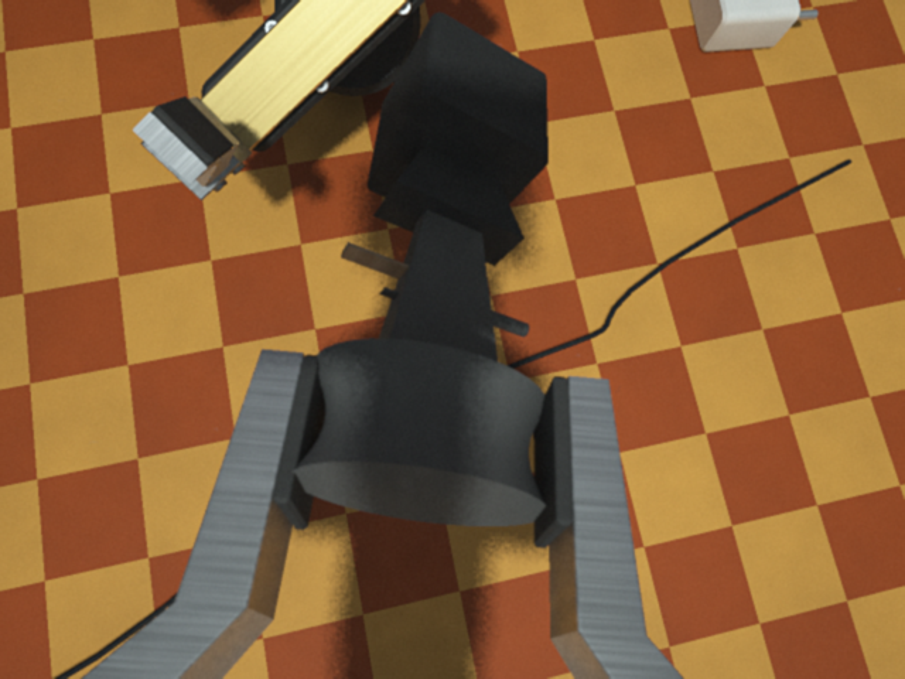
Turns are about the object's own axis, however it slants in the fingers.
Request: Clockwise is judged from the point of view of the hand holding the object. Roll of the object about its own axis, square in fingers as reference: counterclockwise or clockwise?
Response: Clockwise

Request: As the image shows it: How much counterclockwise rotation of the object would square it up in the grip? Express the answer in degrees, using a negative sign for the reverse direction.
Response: 25.7

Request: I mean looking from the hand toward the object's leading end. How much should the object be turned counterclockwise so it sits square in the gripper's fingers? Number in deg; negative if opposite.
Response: 25.7
